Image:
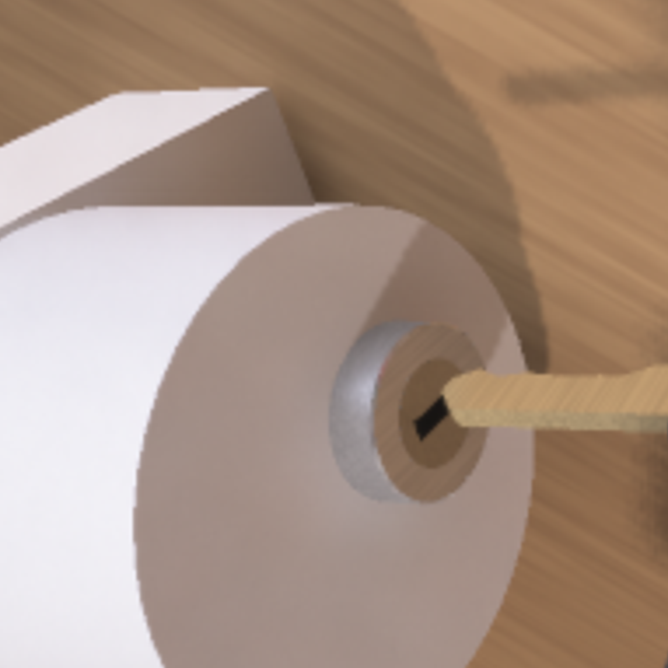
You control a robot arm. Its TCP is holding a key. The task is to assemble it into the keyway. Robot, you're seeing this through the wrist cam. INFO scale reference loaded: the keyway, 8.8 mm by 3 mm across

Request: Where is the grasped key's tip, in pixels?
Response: (451, 393)
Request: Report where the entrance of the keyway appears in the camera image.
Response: (436, 413)
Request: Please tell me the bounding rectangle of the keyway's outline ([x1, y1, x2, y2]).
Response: [412, 385, 458, 441]
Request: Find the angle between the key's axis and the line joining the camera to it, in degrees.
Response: 52 degrees
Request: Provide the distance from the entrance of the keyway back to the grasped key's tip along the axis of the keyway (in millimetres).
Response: 10.7 mm
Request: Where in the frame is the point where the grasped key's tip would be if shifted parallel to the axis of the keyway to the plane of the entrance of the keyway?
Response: (380, 389)
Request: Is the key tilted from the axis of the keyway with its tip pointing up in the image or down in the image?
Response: down
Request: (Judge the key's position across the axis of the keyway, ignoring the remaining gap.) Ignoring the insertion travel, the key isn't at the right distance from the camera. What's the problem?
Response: It's too close to the camera.
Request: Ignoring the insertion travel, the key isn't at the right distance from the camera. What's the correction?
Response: Move it farther from the camera.
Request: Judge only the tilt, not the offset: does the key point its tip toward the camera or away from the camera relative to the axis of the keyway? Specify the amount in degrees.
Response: 0 degrees
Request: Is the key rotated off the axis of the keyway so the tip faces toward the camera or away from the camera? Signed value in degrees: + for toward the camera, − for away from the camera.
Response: 0
